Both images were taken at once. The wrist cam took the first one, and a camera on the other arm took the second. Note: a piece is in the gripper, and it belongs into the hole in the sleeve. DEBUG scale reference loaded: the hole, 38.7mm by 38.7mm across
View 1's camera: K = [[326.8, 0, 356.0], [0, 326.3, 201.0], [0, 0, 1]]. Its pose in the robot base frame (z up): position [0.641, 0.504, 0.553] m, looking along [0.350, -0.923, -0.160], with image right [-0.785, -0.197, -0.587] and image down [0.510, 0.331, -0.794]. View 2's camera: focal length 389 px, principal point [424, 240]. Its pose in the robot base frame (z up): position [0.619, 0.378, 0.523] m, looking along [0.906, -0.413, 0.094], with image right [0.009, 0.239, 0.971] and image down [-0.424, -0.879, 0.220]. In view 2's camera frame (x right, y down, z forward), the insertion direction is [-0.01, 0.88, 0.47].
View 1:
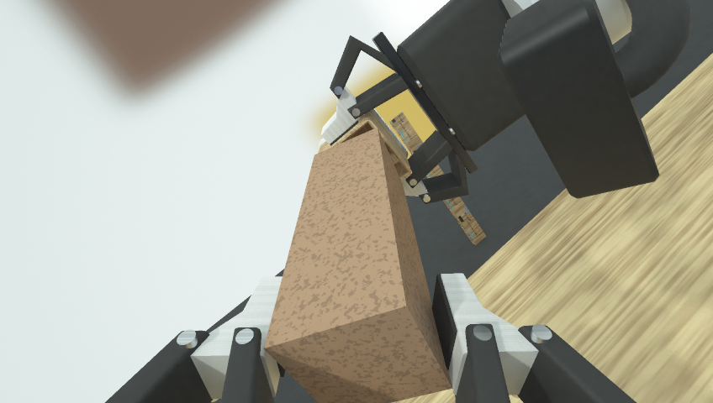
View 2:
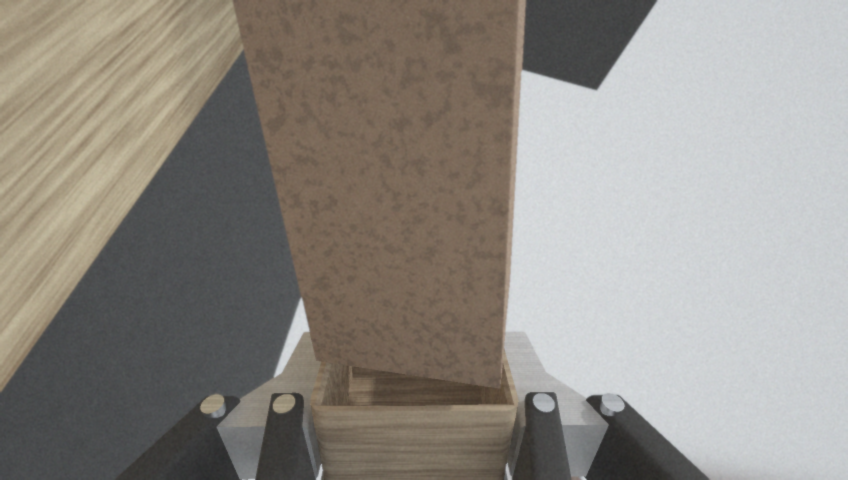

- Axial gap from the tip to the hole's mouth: 6.5 mm
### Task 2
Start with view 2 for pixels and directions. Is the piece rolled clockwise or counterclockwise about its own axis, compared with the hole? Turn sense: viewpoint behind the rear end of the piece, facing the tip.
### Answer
Clockwise
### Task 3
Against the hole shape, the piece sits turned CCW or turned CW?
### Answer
CW
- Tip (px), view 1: [359, 169]
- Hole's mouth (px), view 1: [363, 168]
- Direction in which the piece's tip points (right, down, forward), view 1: [0.00, -0.53, 0.85]
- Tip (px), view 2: [425, 315]
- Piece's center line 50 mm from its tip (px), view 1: [360, 220]
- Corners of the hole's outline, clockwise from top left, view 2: [349, 291], [481, 291], [508, 401], [320, 402]
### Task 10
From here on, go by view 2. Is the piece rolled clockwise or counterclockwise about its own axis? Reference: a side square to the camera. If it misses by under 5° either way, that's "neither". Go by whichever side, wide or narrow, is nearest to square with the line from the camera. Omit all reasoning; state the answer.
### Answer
Clockwise
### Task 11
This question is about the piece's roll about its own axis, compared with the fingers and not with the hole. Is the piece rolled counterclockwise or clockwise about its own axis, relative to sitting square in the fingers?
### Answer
Counterclockwise
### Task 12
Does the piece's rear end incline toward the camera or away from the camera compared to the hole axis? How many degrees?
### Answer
Away, 1.5°
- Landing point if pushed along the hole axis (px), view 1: [359, 165]
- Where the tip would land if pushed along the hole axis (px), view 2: [425, 335]
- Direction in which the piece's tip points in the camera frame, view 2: [0.05, 0.89, 0.44]
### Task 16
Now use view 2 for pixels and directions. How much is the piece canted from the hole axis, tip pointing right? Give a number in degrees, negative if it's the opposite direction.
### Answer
3.8
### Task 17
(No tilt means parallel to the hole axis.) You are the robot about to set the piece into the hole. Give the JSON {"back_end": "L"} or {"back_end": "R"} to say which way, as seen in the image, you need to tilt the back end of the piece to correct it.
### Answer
{"back_end": "R"}
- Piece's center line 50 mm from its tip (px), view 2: [411, 97]
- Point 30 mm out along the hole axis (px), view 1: [362, 190]
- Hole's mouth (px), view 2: [415, 336]
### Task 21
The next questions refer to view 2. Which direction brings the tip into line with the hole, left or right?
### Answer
Left
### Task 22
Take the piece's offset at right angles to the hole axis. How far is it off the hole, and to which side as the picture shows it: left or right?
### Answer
2.5 mm to the right
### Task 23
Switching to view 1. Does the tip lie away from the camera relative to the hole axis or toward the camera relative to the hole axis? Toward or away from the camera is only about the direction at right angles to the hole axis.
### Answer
Toward
